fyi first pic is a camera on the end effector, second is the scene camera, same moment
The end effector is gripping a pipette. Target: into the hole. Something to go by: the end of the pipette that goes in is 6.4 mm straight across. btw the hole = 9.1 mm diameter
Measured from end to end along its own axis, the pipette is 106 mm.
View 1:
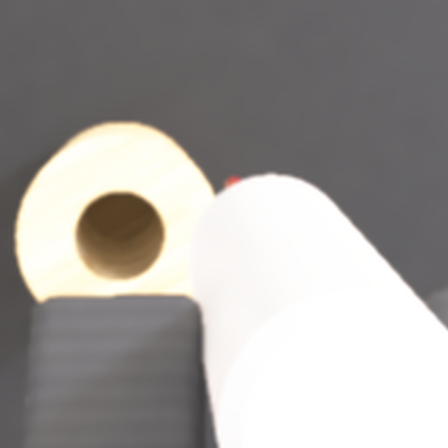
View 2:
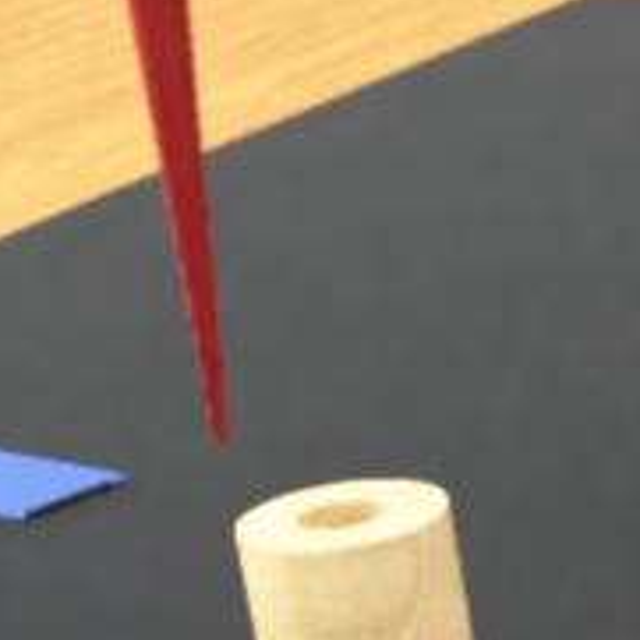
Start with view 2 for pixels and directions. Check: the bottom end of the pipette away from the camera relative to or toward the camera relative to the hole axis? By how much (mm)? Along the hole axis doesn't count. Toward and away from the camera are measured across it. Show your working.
Tip at (222, 442), hole at (342, 514)
Gap along the axis ≈ 6.8 mm
Pushed straight in, it lands at (235, 509)
Its miss has a component of 22.5 px away from the camera
Scale that way ≈ 3.1 px/mm
Offset = 22.5 / 3.1 = 7.3 mm
Answer: 7.3 mm away

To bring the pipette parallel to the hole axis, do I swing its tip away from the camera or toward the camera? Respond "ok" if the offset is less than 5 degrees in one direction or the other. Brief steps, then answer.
If it were straight, the pipette would be seen about 74° from end-on
It's seen about 75° from end-on
Its tail end leans 75 - 74 = 1° away from the camera, so its tip points toward the camera
Answer: ok
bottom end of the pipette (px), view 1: (233, 184)
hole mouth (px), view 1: (119, 235)
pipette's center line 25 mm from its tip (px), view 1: (248, 213)
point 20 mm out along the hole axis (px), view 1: (119, 253)
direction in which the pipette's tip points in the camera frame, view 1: [-0.14, 0.01, 0.99]
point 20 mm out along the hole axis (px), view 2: (305, 313)
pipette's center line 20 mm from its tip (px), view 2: (192, 239)
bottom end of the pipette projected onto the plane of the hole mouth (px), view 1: (230, 180)

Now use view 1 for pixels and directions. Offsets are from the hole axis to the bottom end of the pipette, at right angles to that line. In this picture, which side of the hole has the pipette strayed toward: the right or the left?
It has strayed toward the right.

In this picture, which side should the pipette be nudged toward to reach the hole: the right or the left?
It should be nudged toward the left.

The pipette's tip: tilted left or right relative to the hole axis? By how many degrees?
0 degrees

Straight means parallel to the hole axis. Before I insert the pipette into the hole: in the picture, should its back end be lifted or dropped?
Lifted
